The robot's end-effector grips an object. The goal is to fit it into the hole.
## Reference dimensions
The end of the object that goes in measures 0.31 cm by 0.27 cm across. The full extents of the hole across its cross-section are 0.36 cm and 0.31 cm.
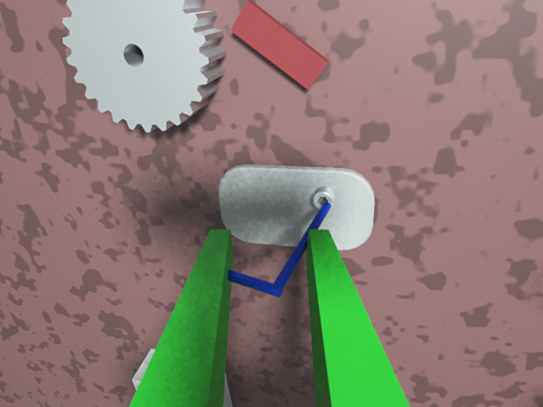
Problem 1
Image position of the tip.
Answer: [327, 205]
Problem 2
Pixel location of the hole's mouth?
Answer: [322, 201]
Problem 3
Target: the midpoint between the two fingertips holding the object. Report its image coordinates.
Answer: [269, 241]
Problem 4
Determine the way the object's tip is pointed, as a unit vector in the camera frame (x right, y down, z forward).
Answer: [0.42, -0.50, 0.76]
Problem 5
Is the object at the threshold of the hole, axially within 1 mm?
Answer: yes
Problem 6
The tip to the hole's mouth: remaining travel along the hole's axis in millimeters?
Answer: 0 mm
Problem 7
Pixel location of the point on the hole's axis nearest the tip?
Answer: [322, 201]
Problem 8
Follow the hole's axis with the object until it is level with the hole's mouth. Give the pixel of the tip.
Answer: [327, 204]
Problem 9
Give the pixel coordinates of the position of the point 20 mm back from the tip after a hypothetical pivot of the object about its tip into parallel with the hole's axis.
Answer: [320, 236]
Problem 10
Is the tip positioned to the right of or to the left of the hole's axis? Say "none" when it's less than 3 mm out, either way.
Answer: none
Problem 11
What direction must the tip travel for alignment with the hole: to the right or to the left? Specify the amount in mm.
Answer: 2 mm left
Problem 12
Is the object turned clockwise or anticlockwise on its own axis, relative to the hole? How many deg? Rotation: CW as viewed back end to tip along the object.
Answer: Hard to tell from this view: probably between 27 deg clockwise and 3 deg anticlockwise. I'd look again from closer, or from another side.
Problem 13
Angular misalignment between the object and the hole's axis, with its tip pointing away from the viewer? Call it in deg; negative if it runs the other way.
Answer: -6
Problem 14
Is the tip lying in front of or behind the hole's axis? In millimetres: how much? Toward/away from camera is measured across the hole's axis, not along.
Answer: 1 mm behind
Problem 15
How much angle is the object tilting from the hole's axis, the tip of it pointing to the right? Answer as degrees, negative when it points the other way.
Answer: 11
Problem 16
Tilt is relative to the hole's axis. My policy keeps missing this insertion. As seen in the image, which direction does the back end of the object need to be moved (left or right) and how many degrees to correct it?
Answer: Right, 11 degrees
